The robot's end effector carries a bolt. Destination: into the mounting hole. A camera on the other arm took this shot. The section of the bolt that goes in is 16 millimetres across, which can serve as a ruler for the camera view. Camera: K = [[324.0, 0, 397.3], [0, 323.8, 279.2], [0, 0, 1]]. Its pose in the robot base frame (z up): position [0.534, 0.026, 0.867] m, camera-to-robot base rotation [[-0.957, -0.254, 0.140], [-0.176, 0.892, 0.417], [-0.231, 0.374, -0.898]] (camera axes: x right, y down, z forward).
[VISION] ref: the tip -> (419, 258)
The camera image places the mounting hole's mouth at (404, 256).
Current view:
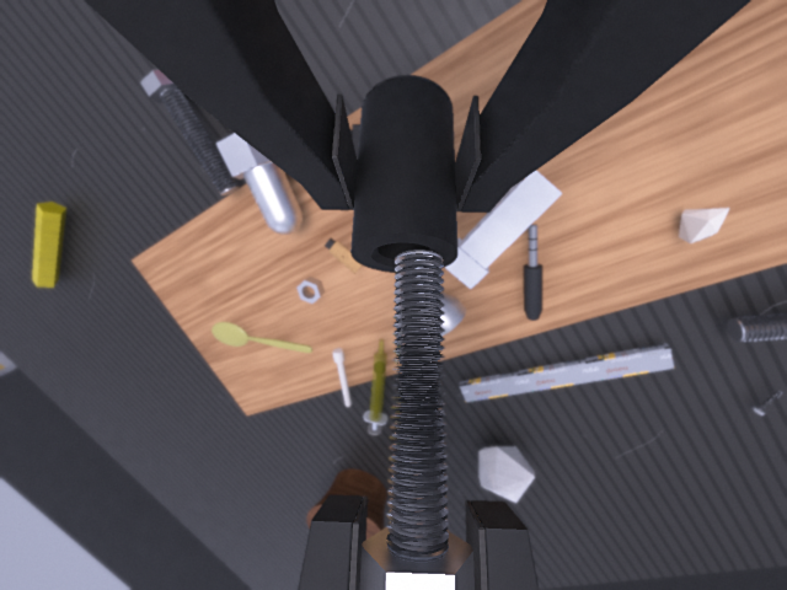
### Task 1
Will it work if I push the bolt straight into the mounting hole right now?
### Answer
No. Shift the bolt 4.8 mm to the left and 1.0 mm toward the viewer. Then push it straight in.

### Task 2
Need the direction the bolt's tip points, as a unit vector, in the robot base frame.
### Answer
[0.26, -0.73, -0.63]

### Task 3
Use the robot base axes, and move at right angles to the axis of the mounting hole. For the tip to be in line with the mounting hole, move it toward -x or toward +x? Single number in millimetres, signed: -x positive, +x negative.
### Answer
-4.6

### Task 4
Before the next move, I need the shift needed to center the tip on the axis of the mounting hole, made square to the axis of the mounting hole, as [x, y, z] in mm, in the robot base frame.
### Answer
[4.6, 0.2, 1.6]

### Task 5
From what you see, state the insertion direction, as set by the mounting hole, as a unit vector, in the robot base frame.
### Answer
[0.26, -0.73, -0.63]

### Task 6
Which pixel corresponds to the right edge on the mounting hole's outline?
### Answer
(431, 256)

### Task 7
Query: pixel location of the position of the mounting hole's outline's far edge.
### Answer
(404, 265)

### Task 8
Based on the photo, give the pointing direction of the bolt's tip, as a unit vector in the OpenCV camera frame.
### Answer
[0.03, -0.95, 0.30]

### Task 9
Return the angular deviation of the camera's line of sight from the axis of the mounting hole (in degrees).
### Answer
68

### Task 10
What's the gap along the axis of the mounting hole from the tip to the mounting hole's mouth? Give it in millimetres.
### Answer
0.1 mm

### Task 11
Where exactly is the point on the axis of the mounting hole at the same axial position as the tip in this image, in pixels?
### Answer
(404, 256)

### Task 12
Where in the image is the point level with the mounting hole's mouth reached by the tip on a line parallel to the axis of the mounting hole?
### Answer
(419, 257)
